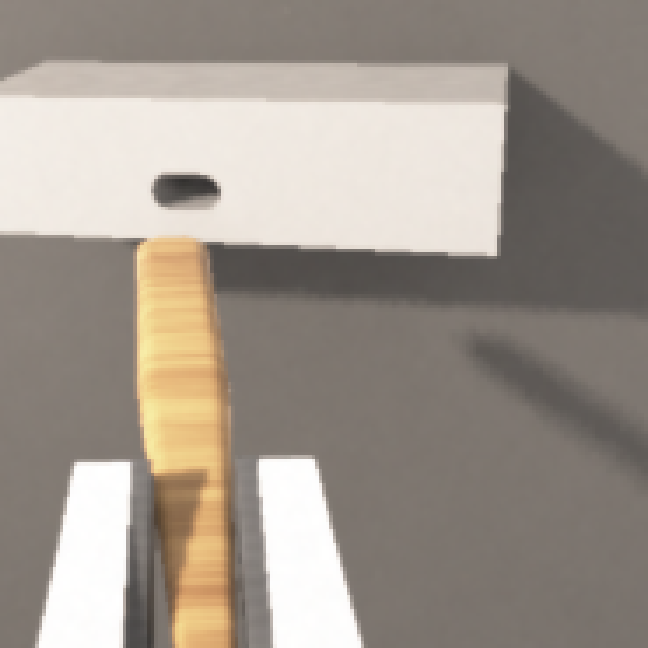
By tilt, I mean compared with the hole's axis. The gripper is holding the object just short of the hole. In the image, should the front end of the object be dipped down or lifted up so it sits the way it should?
down
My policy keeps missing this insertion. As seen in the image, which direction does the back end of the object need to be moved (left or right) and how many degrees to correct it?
Left, 18 degrees
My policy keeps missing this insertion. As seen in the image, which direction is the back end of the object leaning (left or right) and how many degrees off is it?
Right, 18 degrees
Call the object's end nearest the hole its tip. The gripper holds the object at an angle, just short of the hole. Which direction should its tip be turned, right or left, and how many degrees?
Right, 18 degrees
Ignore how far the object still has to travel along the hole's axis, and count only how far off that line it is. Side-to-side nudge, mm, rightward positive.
-4 mm
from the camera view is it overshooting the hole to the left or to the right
to the right
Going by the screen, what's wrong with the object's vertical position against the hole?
It's low
